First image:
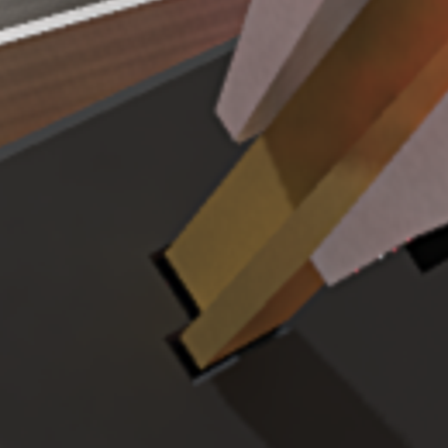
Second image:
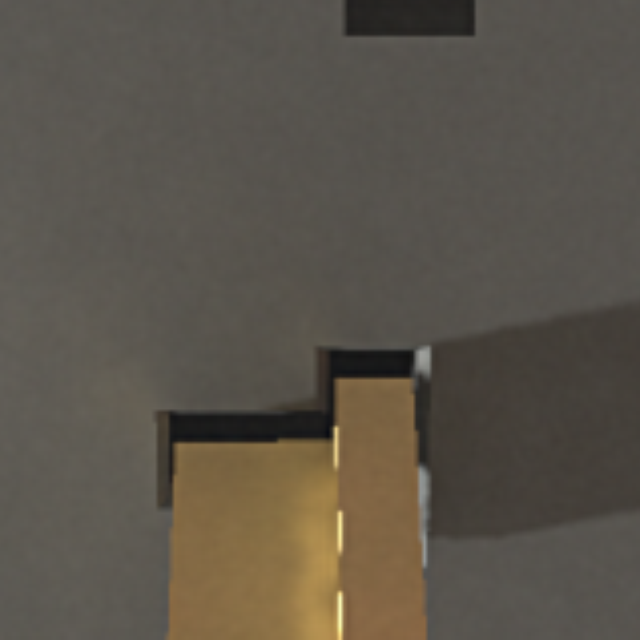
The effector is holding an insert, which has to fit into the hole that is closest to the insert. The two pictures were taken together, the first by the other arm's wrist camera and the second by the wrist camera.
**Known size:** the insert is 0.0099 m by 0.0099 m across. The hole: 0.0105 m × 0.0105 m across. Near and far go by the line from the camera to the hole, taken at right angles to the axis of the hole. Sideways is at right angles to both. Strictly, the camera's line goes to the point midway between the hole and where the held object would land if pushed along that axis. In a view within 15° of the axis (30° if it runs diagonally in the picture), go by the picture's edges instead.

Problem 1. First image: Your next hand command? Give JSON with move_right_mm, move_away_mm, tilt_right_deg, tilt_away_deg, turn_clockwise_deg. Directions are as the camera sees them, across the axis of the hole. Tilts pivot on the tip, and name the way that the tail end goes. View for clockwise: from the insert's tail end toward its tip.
{"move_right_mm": 0.0, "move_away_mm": 0.0, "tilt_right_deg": 0, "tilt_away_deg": 0, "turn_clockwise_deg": 0}

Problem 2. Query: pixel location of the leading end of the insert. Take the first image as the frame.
x=212, y=294

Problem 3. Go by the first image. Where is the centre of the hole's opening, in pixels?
x=207, y=300

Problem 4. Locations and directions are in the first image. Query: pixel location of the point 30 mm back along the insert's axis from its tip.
x=381, y=107

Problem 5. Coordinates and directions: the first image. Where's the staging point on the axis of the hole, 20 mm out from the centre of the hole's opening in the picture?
x=309, y=184

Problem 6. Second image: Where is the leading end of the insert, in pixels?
x=293, y=476

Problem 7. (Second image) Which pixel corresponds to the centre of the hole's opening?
x=292, y=460

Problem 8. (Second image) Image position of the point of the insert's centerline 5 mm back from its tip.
x=294, y=550

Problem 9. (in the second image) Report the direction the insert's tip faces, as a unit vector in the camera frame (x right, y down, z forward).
[-0.01, -0.42, 0.91]

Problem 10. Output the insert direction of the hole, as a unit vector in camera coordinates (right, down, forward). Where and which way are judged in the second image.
[0.00, -0.42, 0.91]

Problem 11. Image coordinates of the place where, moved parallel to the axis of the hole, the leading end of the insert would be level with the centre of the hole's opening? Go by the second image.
x=293, y=460

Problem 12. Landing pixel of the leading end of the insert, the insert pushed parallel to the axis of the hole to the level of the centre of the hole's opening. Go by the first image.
x=207, y=300
